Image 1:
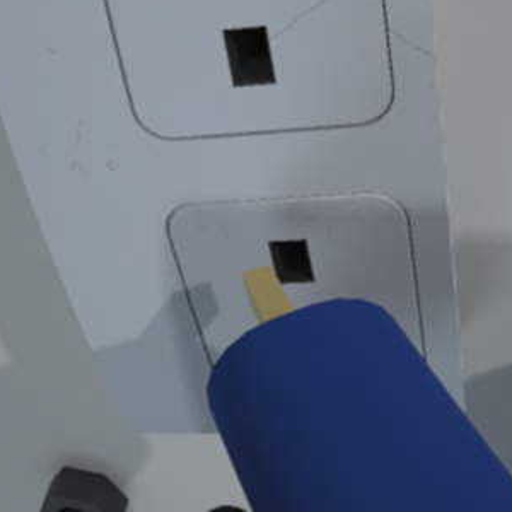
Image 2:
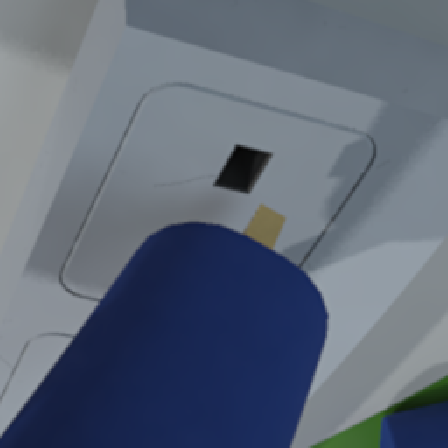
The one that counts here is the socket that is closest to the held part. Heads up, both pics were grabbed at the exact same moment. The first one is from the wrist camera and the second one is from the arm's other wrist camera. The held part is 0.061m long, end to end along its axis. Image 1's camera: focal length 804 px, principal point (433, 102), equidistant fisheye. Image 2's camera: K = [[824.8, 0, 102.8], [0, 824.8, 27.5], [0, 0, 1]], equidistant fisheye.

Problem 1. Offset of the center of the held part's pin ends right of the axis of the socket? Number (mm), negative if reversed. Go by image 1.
-4.0
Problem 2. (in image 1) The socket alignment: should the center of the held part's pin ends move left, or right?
right
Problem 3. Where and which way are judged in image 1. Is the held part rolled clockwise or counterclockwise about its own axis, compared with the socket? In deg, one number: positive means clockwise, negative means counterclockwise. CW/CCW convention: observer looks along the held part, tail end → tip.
0
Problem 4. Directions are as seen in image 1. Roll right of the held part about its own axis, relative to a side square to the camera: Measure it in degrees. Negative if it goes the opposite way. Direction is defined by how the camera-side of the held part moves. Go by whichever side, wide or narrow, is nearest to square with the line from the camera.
9
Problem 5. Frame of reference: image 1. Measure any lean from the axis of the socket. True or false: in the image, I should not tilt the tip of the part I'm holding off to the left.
True
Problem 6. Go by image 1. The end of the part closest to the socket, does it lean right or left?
It leans left.
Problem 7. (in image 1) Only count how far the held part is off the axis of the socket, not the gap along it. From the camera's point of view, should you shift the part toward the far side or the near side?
The far side
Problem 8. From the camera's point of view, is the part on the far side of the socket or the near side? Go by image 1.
The near side
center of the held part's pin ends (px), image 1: (273, 339)
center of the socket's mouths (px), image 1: (304, 317)
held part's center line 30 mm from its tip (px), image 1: (356, 492)
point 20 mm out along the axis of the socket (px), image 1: (289, 414)
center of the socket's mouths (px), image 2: (211, 222)
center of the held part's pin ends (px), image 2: (230, 277)
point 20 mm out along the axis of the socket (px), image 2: (227, 330)
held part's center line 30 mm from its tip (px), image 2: (155, 419)
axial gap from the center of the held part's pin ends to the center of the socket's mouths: 7.7 mm
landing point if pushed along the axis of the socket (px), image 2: (224, 239)
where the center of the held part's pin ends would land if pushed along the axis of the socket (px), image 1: (280, 305)
